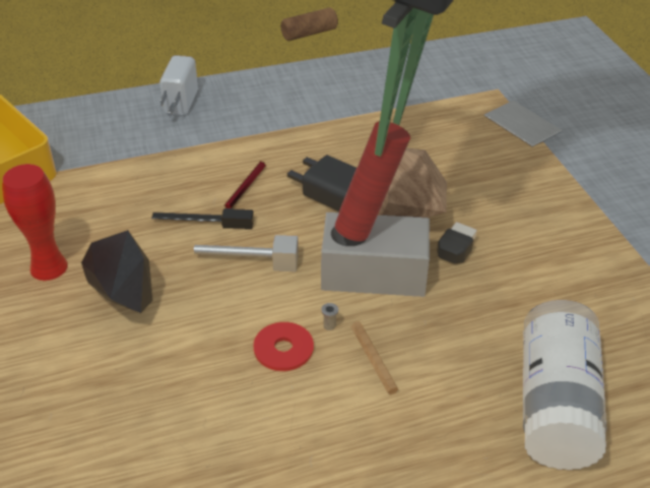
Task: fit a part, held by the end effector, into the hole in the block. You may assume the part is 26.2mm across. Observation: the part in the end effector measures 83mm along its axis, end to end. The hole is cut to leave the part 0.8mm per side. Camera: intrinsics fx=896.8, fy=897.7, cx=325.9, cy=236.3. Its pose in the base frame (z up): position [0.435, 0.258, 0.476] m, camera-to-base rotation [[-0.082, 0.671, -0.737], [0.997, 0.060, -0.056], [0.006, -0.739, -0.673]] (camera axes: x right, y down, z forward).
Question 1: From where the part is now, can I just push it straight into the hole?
Not yet. Swing the part's tail end 17° to the left and 8° nearer to the camera, pivoting on its tip. Shift the part 1.5 mm to the left and 2.8 mm further from the camera. Then guide it straight in.

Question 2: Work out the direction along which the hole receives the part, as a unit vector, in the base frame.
[0.00, 0.00, -1.00]

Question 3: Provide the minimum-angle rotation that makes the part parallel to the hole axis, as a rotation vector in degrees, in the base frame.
[17, 9, 0]

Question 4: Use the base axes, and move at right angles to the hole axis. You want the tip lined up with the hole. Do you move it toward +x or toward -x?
-x
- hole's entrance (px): (349, 233)
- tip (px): (351, 229)
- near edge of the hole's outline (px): (349, 246)
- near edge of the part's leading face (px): (352, 239)
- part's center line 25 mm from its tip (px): (363, 201)
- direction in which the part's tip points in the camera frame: [-0.31, 0.78, 0.54]
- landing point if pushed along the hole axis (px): (351, 236)
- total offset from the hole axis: 3.2 mm
